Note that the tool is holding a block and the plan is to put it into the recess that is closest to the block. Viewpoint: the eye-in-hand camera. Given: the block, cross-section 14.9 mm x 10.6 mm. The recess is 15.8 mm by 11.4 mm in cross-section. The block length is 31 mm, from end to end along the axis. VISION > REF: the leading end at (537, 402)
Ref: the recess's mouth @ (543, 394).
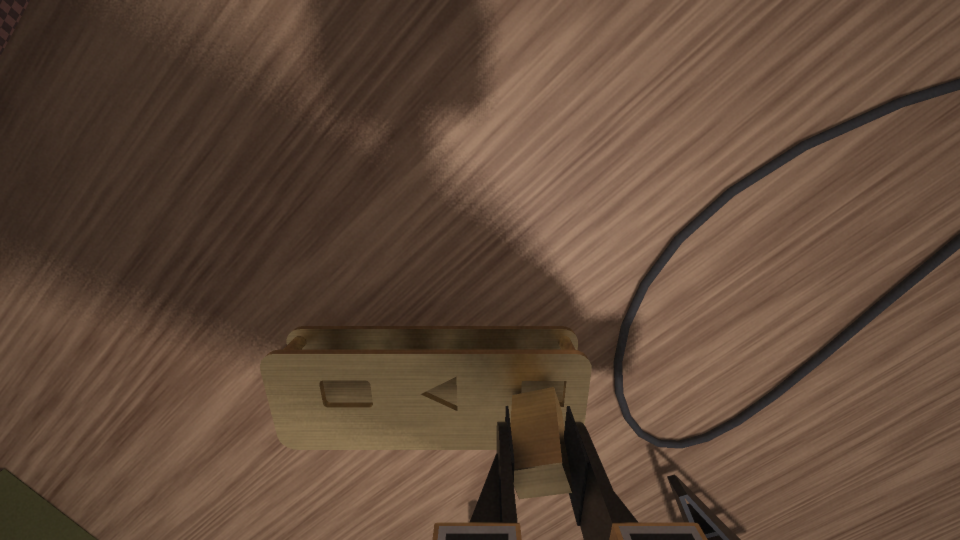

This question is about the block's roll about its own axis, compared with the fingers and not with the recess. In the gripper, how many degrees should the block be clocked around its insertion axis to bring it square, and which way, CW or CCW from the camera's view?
19° CW
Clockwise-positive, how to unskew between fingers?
+19°
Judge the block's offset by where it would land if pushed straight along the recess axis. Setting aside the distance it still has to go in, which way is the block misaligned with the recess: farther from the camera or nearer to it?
Farther
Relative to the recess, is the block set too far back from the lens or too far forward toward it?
Too far back from the lens, 1.0 mm.
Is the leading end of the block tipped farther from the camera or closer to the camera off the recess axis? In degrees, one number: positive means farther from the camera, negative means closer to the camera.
3
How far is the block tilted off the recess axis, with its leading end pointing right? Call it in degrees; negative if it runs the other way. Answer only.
7
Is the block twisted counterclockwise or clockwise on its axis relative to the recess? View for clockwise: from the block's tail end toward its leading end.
Counterclockwise
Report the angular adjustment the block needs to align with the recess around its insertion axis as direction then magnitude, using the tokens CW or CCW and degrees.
CW 20
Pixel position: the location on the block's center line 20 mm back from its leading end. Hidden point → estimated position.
(538, 449)
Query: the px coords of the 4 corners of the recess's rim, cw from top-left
(521, 381), (566, 381), (563, 407), (520, 407)
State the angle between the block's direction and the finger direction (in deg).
8
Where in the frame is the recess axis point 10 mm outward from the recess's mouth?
(548, 414)
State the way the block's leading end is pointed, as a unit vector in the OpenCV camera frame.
[0.14, -0.31, 0.94]
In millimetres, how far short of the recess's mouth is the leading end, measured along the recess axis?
2.4 mm
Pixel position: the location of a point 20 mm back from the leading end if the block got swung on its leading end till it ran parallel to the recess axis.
(548, 450)
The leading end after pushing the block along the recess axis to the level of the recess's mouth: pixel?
(536, 398)
